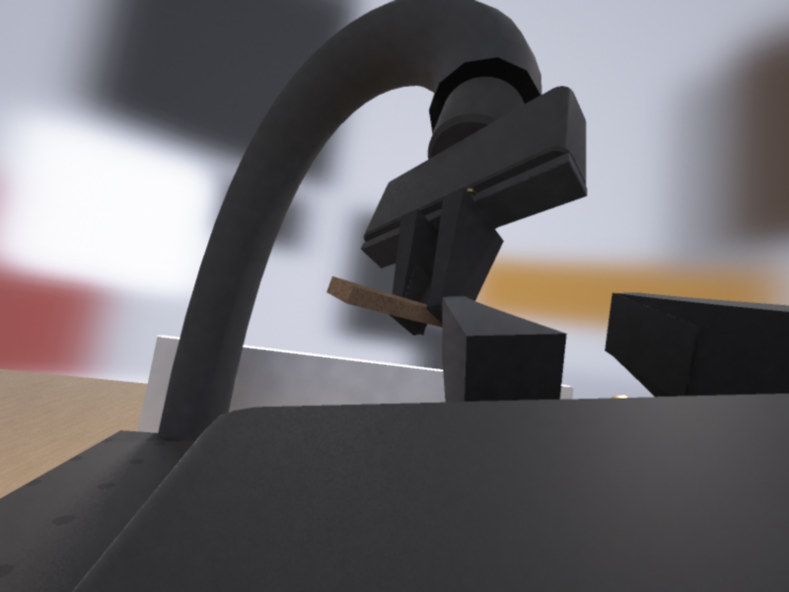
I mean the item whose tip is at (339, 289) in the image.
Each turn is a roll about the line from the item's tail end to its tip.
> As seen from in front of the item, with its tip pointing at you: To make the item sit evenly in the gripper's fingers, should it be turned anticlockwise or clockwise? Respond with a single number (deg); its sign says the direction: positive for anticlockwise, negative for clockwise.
28
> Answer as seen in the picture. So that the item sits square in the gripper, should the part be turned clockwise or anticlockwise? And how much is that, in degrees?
28° anticlockwise
